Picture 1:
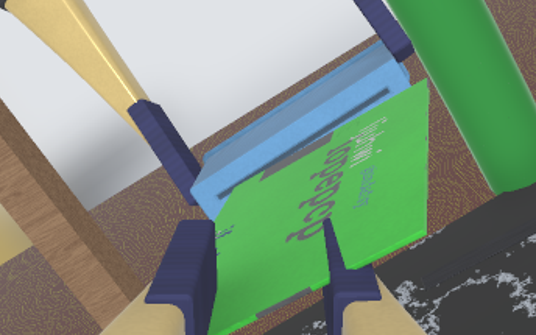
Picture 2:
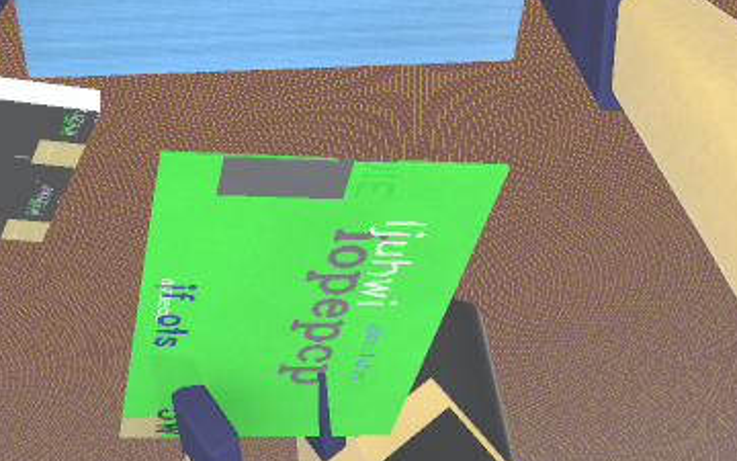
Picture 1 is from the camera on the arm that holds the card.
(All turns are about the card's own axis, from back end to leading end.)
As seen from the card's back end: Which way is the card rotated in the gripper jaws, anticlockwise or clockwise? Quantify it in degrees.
32 degrees anticlockwise
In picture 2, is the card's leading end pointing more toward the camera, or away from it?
toward
